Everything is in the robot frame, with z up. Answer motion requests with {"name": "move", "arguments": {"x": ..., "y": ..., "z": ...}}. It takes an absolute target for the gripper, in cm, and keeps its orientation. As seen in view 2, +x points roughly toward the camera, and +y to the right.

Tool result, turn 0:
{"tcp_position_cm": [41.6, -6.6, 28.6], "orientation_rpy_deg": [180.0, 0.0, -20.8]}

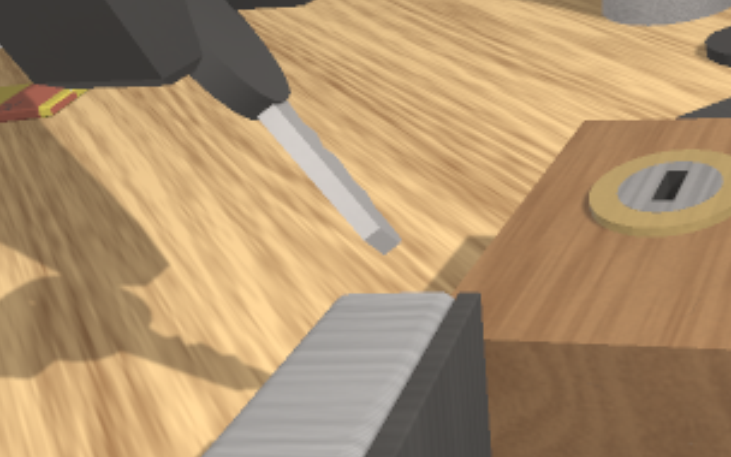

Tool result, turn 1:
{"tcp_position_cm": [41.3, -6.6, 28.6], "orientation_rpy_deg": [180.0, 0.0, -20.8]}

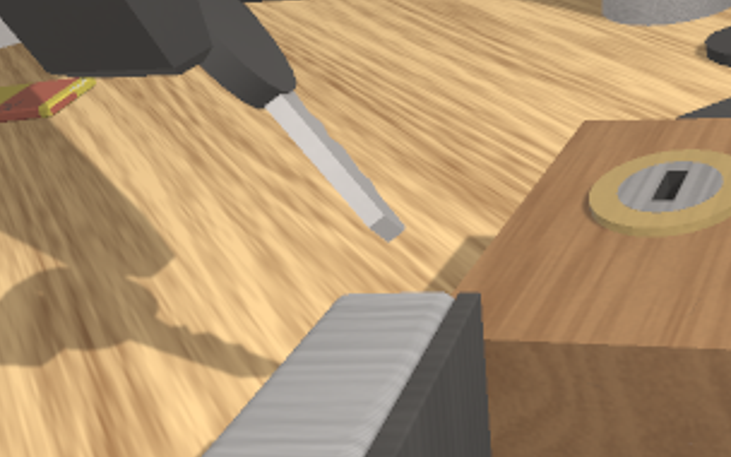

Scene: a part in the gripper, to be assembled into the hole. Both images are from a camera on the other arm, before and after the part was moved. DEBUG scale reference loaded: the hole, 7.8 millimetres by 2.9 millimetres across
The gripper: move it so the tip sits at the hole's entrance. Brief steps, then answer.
Now at [41.3, -6.6, 28.6]
Move by [-0.7, 3.2, -0.3]
x: 41.3 - 0.7 = 40.6
y: -6.6 + 3.2 = -3.4
z: 28.6 - 0.3 = 28.3
So: {"name": "move", "arguments": {"x": 40.6, "y": -3.4, "z": 28.3}}
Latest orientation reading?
[180.0, 0.0, -20.8]
